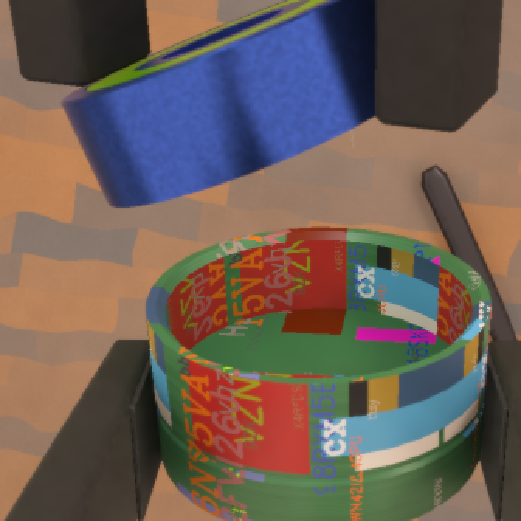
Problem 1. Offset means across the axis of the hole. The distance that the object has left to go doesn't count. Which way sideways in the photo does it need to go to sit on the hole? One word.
right
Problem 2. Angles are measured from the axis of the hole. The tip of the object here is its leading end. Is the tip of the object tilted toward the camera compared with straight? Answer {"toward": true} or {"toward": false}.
{"toward": true}
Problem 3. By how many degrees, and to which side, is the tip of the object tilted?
20° to the right
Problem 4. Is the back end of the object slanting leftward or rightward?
It slants leftward.
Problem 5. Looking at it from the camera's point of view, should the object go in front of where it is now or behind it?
behind
